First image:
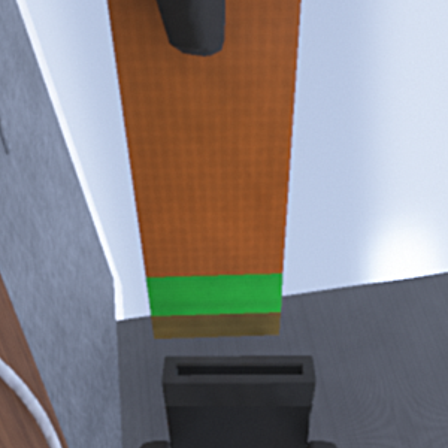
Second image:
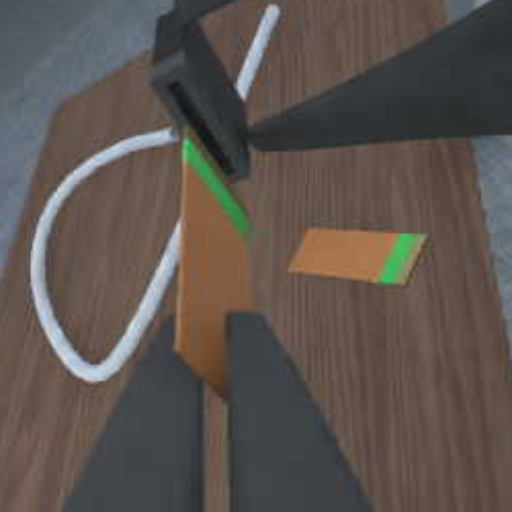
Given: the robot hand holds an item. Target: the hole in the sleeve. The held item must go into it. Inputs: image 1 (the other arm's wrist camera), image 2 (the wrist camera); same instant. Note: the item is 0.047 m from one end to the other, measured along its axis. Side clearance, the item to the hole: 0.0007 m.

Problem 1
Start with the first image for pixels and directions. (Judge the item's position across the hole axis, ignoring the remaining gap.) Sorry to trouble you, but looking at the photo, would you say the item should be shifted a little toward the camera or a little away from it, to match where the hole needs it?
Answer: away

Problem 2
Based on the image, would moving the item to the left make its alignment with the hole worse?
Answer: Yes

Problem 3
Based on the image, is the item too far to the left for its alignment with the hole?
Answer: Yes

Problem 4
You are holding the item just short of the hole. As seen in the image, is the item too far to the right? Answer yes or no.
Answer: No

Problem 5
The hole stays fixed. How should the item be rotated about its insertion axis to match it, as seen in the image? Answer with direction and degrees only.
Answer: clockwise 3 degrees

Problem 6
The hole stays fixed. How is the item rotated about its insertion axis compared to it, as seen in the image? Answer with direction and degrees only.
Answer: counterclockwise 3 degrees

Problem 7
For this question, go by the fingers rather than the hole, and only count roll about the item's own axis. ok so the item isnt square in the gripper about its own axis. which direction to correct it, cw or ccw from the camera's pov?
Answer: cw

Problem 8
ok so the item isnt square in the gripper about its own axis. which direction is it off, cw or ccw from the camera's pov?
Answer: ccw

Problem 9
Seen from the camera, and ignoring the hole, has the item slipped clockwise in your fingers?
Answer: No
